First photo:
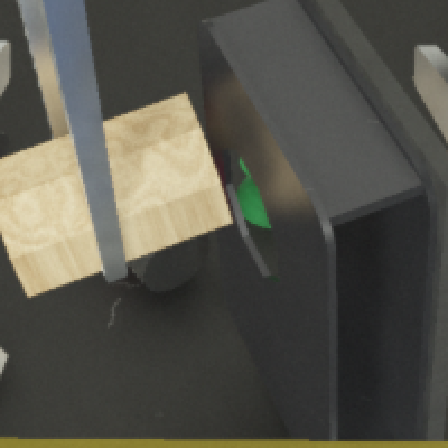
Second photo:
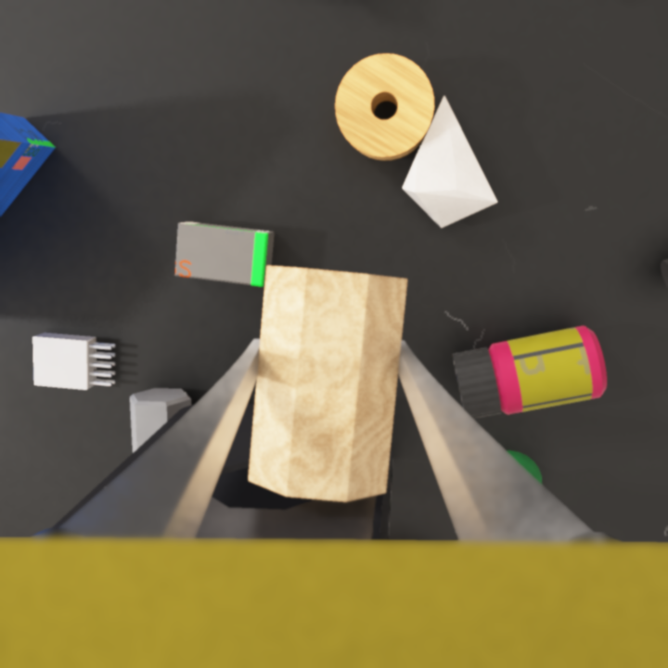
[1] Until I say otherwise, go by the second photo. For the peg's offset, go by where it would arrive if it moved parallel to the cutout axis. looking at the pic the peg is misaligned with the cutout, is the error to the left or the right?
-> to the right

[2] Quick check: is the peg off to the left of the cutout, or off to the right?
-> It's off to the right.

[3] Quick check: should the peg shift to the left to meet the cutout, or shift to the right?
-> It should shift to the left.

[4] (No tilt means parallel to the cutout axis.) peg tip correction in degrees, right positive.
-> 6

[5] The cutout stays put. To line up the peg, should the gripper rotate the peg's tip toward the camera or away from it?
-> Rotate the tip 6° away from the camera.

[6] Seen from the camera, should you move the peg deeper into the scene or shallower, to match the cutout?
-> Deeper
